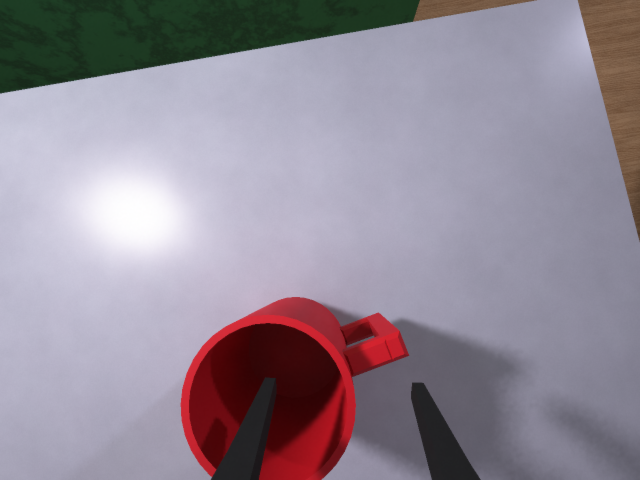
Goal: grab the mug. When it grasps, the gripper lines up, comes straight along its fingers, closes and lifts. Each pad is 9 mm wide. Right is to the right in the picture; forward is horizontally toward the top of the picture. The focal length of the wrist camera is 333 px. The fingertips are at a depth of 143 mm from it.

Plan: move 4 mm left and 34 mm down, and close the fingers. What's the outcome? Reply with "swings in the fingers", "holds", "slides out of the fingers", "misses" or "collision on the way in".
holds
